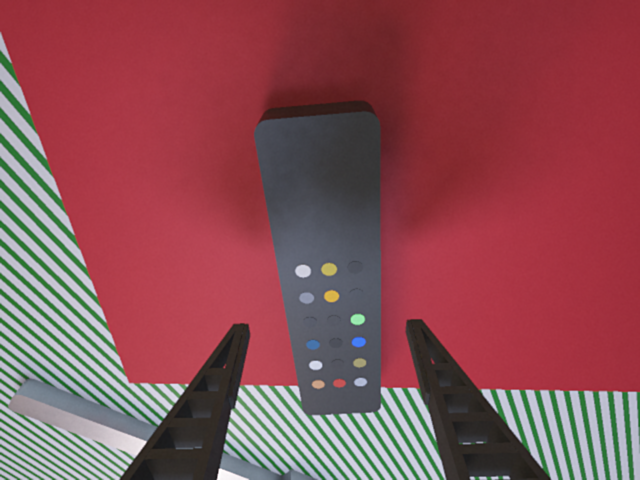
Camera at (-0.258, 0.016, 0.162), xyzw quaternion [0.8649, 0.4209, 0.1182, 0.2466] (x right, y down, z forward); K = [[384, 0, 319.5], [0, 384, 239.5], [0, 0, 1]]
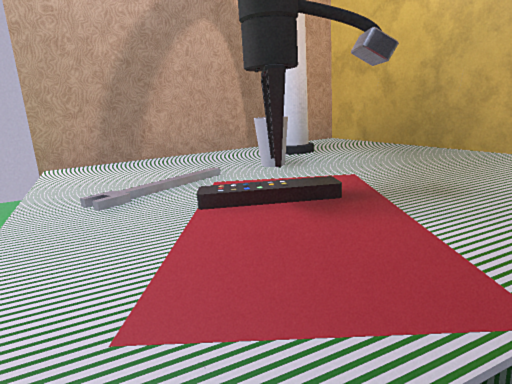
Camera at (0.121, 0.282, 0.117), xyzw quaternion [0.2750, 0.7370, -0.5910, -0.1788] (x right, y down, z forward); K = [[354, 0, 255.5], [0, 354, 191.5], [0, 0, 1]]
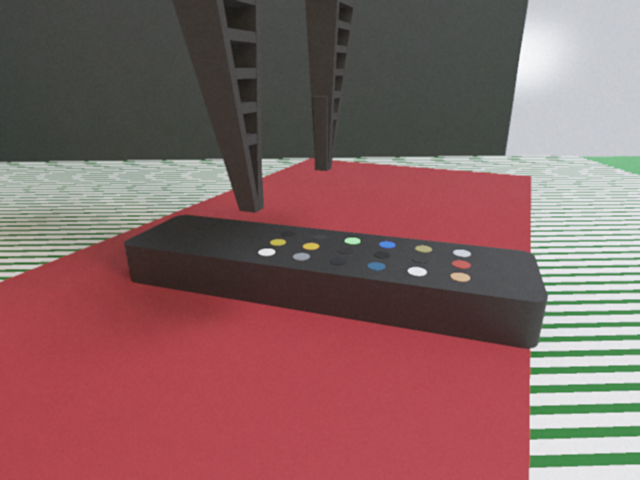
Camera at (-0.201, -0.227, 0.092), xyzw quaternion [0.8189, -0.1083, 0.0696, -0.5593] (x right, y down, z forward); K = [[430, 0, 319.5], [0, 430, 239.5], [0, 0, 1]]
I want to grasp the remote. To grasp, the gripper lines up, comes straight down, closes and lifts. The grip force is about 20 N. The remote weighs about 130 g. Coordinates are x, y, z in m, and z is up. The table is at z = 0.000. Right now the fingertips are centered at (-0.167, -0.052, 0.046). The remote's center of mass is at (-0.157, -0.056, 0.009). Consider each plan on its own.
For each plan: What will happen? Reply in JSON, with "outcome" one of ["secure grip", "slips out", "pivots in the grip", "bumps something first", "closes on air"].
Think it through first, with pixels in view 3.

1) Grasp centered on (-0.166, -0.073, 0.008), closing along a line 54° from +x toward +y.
Open fingertips: (274, 330) and (335, 259)
Their height above the table: 0.008 m
Way in: a finger hits the remote at (341, 239).
Answer: {"outcome": "bumps something first"}

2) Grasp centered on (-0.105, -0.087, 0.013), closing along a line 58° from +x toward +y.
Open fingertips: (458, 314) and (460, 246)
Their height above the table: 0.013 m
Way in: clear.
The fingers overlap it by 0.006 m from their tips.
Width at the pads: 0.046 m
Once gripped, the pads press on it head-on.
Weight: about 130 g
Center of mass: (319, 267), 0.060 m horizontally from the middle of where it's gripped
The pads can hold that.
Answer: {"outcome": "secure grip"}
